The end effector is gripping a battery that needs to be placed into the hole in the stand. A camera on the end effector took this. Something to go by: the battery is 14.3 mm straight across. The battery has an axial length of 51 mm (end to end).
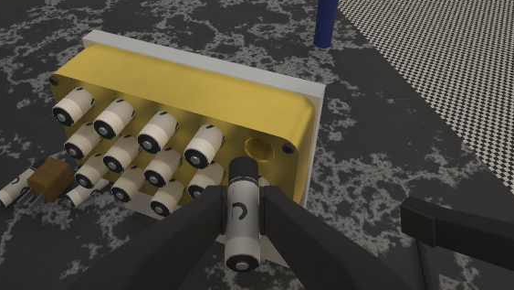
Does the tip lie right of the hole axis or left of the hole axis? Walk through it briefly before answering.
Tip at (243, 165), hole at (259, 150)
Gap along the axis ≈ 12.4 mm
Pushed straight in, it lands at (252, 148)
Its miss has a component of 7.1 px left
Scale that way ≈ 1.97 px/mm
Offset = 7.1 / 1.97 = 3.6 mm
Answer: Left
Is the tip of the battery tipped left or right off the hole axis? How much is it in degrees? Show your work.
Tip at (243, 165)
50 mm back along its center line: (242, 263)
If it were straight, that would be at (197, 254)
The difference has a component of 44.0 px right
At about 2.54 px/mm, that's 44.0 / 2.54 = 17.3 mm
Its back end leans asin(17.3 / 50) = 20° that way, so its tip points left
Answer: Left, 20°
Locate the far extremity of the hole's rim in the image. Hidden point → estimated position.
(254, 158)
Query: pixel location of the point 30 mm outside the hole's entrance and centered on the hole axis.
(236, 195)
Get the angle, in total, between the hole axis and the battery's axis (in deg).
21°
